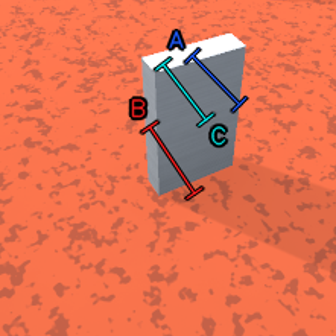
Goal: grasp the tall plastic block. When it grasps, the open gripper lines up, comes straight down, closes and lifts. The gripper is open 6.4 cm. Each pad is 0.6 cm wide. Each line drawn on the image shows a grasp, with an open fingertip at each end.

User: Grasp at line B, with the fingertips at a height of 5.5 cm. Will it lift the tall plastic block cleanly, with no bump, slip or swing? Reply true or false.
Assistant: false
